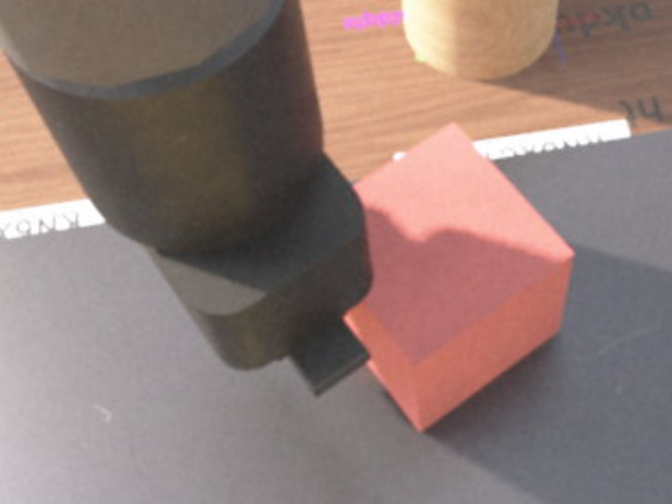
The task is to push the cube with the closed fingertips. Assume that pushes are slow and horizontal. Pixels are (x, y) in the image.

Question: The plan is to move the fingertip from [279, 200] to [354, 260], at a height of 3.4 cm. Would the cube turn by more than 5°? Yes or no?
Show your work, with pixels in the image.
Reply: In the image, it goes mostly right.
The center of mass is at [436, 278]. Projected to the push's height, it's at [436, 270].
The push's line passes below the center of mass.
Pushing right, below the center of mass, turns it counterclockwise.
Answer: Yes
